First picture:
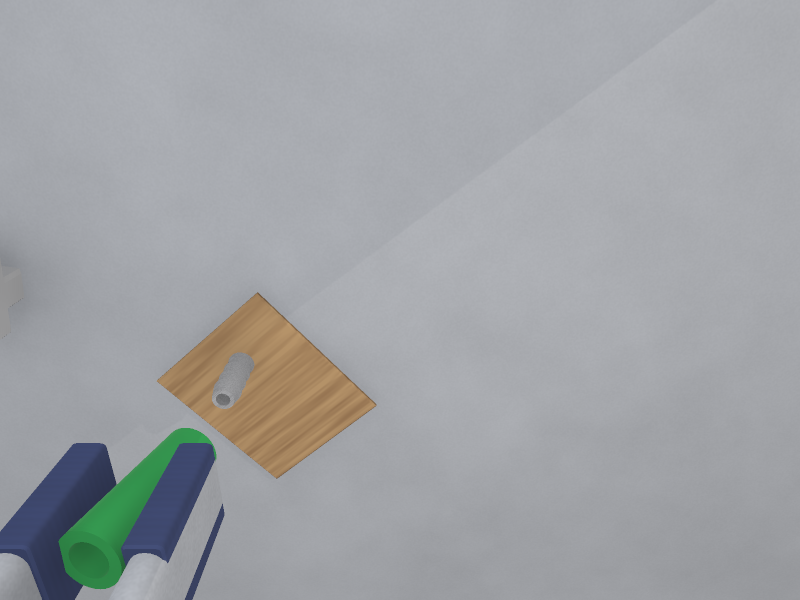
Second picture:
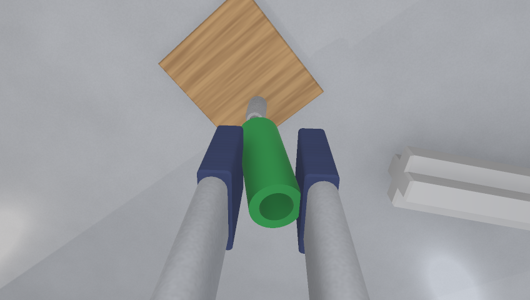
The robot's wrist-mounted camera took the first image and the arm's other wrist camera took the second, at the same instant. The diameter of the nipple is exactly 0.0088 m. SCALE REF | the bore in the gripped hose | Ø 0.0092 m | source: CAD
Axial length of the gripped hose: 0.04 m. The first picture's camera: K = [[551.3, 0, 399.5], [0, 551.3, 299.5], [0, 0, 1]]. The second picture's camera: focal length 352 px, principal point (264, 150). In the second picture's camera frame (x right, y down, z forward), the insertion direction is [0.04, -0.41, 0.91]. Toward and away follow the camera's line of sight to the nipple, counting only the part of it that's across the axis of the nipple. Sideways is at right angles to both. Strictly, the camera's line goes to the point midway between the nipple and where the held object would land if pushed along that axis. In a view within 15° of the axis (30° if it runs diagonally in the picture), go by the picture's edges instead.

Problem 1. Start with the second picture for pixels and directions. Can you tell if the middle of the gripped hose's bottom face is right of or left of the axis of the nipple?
Right
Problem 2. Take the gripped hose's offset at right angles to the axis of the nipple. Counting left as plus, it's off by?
-2.3 mm
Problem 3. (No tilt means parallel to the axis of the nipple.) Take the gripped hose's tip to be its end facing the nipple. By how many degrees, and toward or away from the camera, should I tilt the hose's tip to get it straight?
5 degrees, away from the camera.
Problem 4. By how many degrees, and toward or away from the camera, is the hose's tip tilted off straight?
5 degrees, toward the camera.
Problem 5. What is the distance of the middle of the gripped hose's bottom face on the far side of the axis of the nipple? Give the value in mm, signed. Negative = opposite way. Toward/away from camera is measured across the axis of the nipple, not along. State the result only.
-2.4
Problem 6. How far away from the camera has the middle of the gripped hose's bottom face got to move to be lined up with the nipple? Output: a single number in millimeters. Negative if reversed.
+2.4
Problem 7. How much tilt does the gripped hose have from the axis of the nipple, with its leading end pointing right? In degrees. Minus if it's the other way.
-11
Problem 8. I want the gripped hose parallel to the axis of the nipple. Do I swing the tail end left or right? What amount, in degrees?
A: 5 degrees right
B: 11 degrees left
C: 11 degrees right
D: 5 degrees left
B
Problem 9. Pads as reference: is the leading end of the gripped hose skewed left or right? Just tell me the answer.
Left
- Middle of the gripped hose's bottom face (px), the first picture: (191, 450)
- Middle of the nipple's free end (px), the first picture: (223, 399)
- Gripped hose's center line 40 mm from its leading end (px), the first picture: (89, 559)
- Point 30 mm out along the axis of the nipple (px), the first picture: (189, 466)
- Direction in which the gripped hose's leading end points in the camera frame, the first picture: [0.17, -0.31, 0.94]
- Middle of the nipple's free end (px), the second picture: (254, 120)
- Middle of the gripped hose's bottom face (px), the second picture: (258, 135)
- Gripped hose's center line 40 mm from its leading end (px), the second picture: (276, 206)
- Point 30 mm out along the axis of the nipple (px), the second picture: (249, 150)
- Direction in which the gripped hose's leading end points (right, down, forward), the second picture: [-0.14, -0.51, 0.85]
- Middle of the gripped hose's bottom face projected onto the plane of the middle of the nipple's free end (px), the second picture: (261, 115)
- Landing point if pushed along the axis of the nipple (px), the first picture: (215, 405)
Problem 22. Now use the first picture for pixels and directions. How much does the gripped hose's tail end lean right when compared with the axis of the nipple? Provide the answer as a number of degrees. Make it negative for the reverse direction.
-12
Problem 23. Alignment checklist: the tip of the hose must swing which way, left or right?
left
